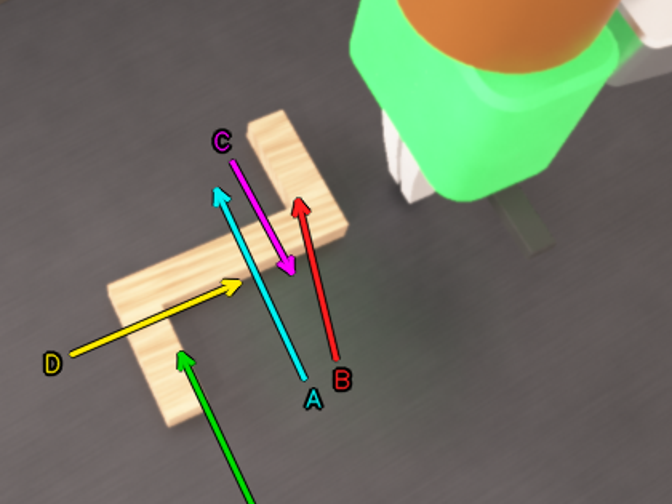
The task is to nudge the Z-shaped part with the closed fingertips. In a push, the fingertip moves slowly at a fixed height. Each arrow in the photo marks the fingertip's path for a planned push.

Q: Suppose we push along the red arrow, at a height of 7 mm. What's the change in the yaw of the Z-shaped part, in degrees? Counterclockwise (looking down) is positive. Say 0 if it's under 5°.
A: 22
